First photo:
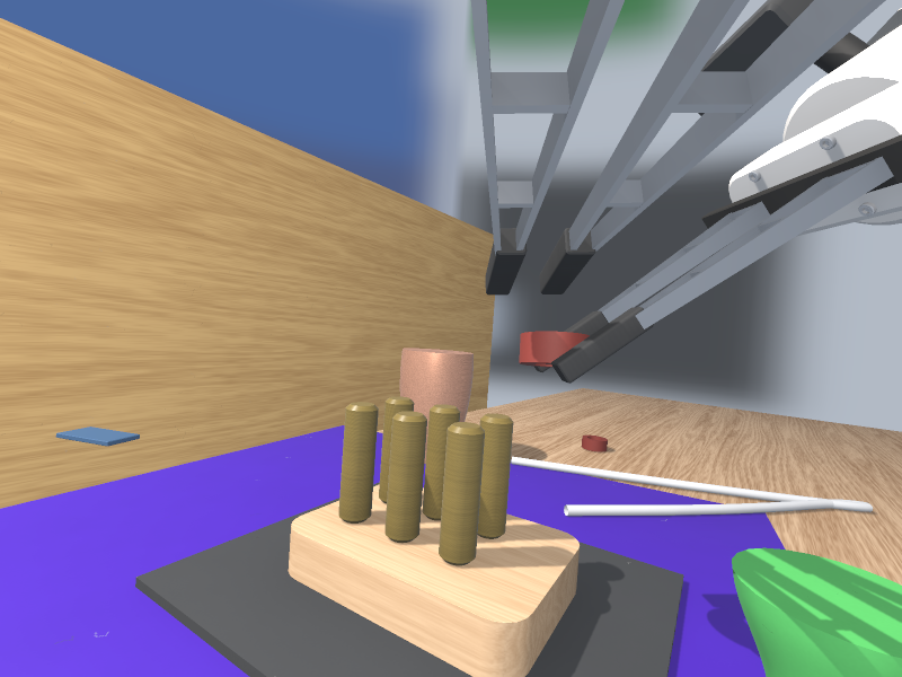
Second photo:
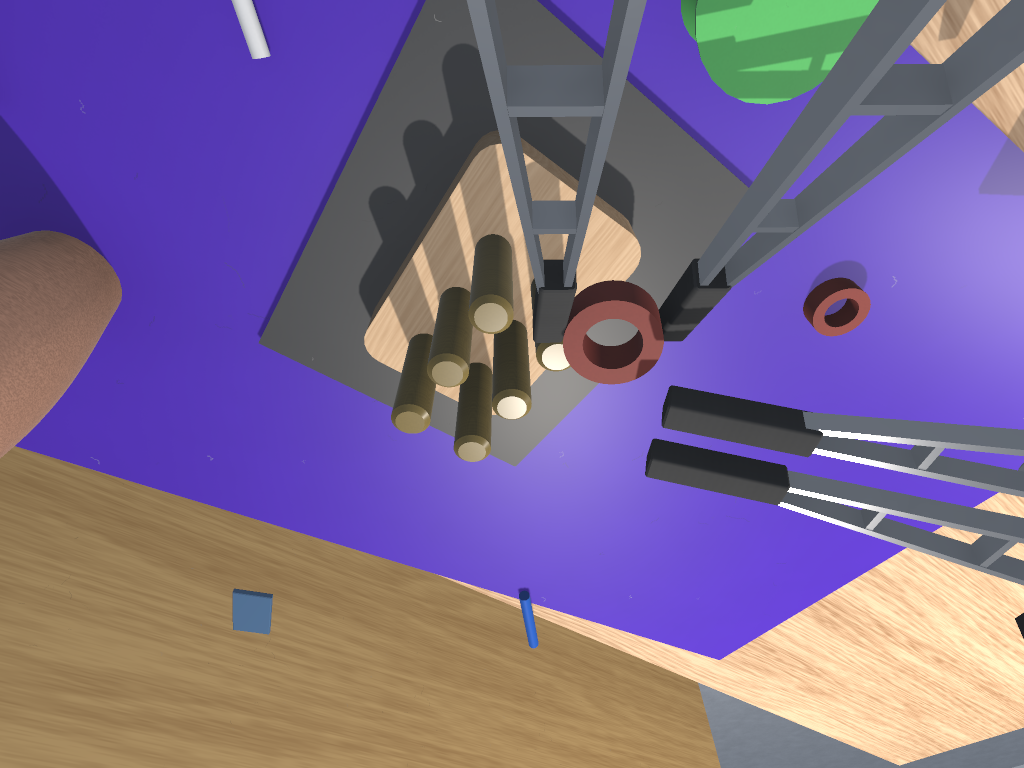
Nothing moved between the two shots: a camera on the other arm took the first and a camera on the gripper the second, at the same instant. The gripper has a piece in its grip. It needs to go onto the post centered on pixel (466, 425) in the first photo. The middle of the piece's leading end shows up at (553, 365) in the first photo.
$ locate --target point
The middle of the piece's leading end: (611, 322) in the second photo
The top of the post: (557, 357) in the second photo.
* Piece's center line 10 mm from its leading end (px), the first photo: (555, 339)
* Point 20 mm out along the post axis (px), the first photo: (470, 375)
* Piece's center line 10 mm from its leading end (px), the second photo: (612, 341)
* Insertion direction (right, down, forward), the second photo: [-0.02, -0.63, 0.78]
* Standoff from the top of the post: 27.0 mm
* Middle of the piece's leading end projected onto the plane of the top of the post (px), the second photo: (598, 278)
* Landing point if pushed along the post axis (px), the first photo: (548, 436)

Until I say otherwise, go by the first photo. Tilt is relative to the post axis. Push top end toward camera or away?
toward

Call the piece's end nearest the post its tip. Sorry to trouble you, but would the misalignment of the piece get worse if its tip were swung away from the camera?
No

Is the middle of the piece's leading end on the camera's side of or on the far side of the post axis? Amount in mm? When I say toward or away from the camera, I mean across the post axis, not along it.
5.3 mm to the camera's side

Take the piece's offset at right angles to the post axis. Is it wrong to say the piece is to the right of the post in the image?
No

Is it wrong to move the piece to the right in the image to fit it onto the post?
Yes
